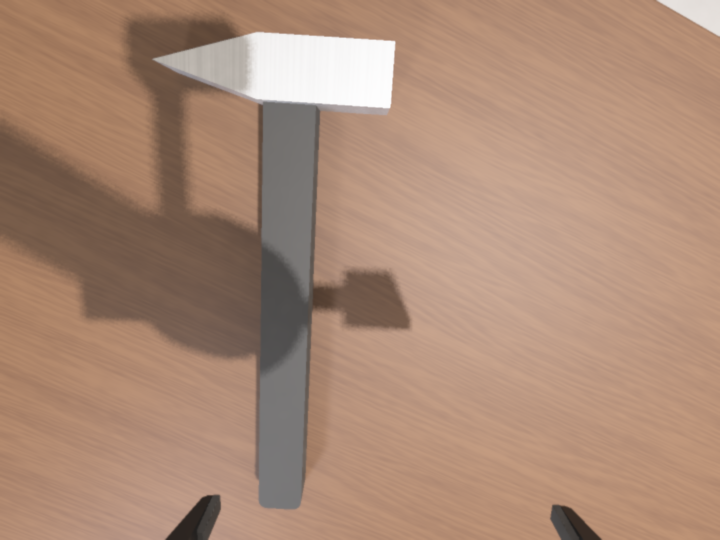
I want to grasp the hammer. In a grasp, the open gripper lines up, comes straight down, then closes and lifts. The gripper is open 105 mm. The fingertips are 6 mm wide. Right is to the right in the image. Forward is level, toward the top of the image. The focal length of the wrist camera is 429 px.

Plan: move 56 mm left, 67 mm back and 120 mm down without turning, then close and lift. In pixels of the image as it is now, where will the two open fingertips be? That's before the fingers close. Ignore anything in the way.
(201, 448) and (369, 453)

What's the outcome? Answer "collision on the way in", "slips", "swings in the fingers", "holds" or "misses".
swings in the fingers

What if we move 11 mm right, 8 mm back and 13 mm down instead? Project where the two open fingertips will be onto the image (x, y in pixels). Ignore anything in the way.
(264, 494) and (563, 503)

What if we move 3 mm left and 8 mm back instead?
(212, 521) and (537, 531)
